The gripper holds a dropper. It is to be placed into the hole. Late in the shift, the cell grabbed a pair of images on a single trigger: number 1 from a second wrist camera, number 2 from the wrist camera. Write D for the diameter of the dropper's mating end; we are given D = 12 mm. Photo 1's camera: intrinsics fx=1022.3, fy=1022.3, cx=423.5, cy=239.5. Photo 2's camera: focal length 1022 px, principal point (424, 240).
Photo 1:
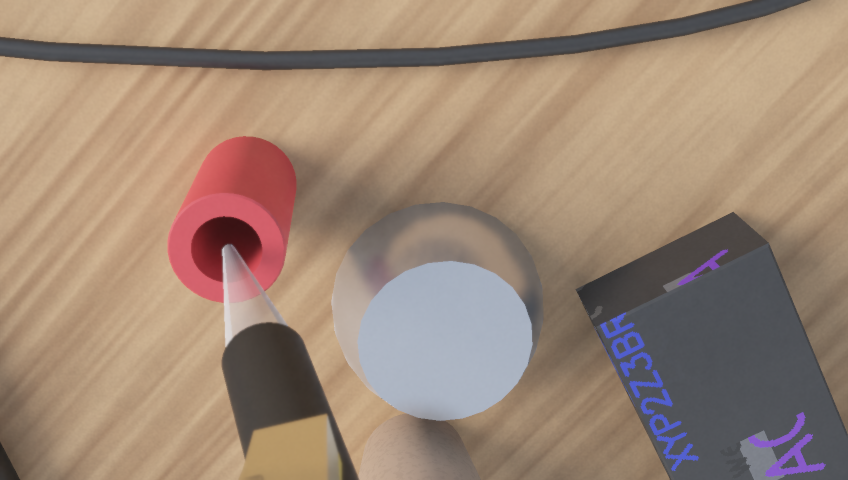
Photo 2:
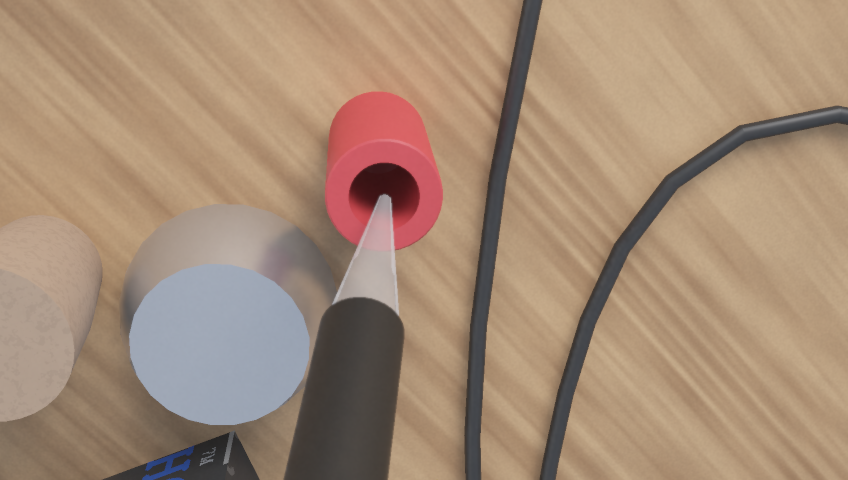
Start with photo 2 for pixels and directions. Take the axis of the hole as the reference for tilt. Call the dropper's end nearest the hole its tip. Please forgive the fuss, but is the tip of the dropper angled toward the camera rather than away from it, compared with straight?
Yes
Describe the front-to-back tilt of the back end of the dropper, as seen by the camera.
Leaning away from the camera
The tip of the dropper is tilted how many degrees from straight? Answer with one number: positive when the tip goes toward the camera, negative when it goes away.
+12°
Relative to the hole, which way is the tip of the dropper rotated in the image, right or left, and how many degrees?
Right, 8 degrees
